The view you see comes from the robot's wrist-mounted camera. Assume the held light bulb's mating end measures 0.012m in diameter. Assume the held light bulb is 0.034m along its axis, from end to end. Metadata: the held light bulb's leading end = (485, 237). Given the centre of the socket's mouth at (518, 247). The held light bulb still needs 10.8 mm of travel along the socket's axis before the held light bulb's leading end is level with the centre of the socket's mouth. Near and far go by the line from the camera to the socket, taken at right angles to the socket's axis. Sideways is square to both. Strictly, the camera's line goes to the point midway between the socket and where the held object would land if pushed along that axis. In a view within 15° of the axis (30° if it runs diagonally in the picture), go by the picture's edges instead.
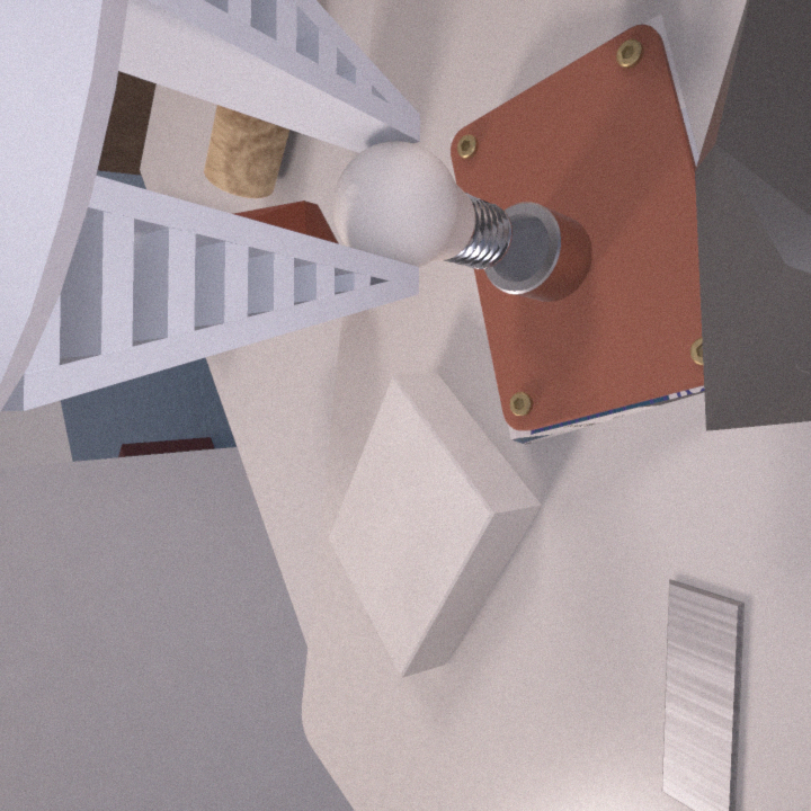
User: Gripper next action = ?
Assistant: It's lined up and straight, so guide it straight in.
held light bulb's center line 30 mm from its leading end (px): (373, 200)
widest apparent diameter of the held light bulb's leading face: 66 px
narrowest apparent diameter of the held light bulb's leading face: 51 px
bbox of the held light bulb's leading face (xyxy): [460, 205, 513, 269]
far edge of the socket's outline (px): (492, 239)
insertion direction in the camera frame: [0.65, 0.02, 0.76]
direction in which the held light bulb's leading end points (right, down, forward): [0.65, 0.02, 0.76]
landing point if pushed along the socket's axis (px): (517, 247)
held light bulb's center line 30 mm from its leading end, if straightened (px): (373, 200)
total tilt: 0 degrees
